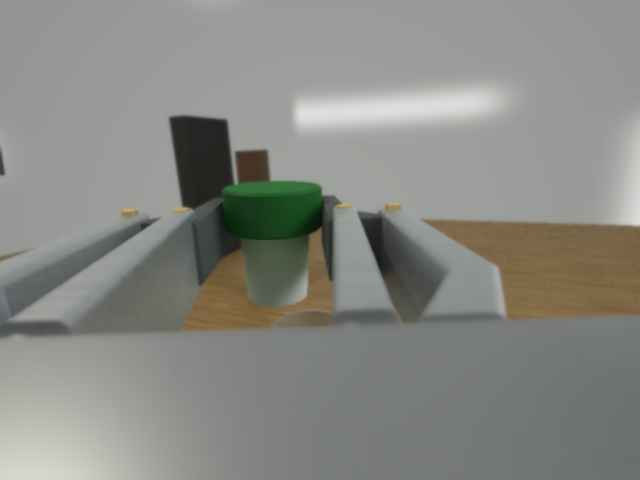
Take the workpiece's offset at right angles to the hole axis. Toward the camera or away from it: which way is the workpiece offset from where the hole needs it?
Away
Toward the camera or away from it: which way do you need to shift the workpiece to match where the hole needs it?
Toward
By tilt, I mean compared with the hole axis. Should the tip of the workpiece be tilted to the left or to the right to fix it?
The tip should be tilted to the right.
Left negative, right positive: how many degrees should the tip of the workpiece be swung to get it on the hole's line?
2°
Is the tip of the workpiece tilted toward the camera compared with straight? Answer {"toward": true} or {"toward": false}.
{"toward": false}
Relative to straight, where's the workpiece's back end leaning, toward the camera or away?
It's leaning toward the camera.
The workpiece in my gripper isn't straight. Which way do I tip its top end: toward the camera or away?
Away from the camera.
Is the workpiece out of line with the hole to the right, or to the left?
left
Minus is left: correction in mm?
11.8 mm
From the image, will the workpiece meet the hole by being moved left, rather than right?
No
